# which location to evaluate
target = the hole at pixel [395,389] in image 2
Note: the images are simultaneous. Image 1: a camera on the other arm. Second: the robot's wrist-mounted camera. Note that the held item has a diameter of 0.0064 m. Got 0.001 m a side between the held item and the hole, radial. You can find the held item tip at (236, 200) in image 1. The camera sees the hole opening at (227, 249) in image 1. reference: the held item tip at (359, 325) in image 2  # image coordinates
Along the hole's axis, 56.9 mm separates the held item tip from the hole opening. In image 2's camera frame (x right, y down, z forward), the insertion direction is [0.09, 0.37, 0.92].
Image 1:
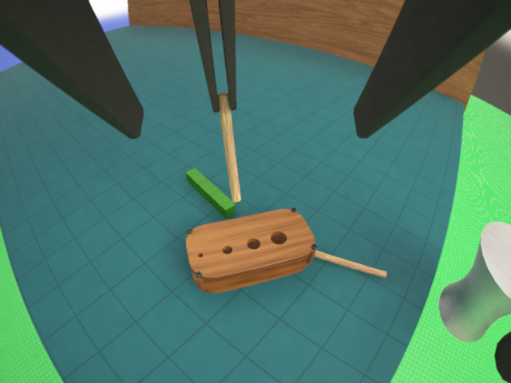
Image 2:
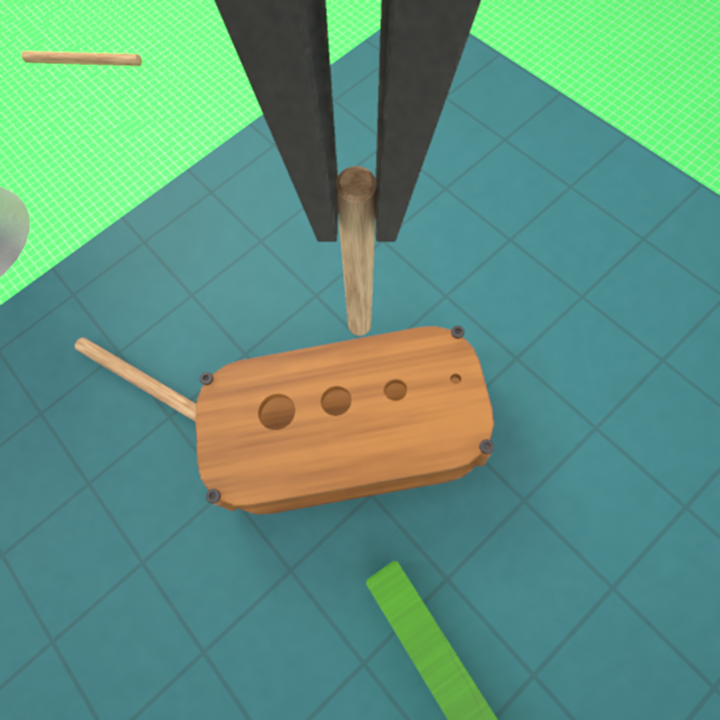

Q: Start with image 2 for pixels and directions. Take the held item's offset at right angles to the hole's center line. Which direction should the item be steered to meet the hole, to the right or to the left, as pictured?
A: It should be steered to the right.
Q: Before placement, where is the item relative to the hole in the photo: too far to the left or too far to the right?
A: It's too far to the left.
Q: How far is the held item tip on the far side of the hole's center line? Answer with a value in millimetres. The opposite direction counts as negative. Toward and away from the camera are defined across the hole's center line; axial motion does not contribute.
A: +1.4
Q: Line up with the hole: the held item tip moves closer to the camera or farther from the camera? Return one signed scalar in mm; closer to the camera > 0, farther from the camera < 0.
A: +1.4
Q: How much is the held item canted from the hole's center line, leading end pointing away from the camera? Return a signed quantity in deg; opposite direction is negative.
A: +8
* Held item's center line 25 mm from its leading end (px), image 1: (232, 168)
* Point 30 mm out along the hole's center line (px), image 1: (225, 226)
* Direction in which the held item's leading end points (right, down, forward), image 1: [0.08, 0.81, 0.58]
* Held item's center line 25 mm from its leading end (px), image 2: (358, 293)
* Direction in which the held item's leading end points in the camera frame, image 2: [0.00, 0.24, 0.97]
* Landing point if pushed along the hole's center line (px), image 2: (373, 389)
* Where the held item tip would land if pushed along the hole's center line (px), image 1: (237, 249)
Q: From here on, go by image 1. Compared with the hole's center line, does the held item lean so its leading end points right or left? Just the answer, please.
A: Right
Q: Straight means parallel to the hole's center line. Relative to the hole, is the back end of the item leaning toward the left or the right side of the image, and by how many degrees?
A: Toward the left side, 5 degrees
